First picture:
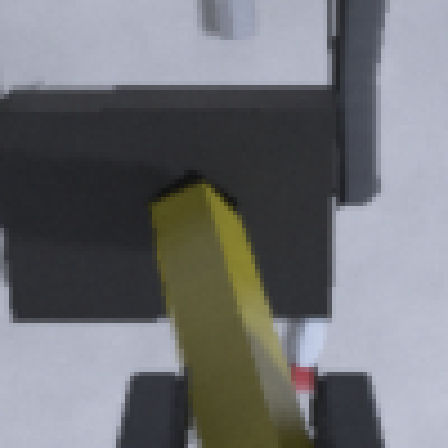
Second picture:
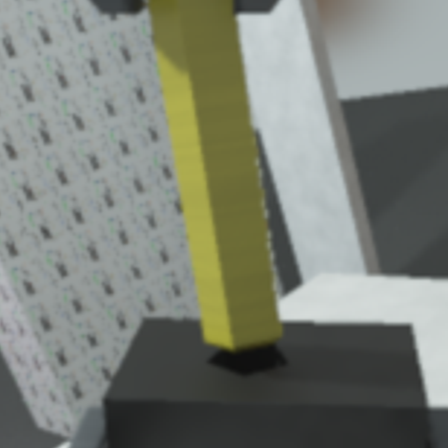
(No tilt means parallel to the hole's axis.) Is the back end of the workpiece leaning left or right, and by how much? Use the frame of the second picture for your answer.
Left, 8°

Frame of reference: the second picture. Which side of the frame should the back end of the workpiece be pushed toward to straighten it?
Right

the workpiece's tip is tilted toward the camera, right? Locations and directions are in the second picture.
yes

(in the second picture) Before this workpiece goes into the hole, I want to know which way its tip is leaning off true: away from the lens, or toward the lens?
Toward the lens

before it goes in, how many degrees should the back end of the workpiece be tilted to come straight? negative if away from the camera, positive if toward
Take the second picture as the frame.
+10°
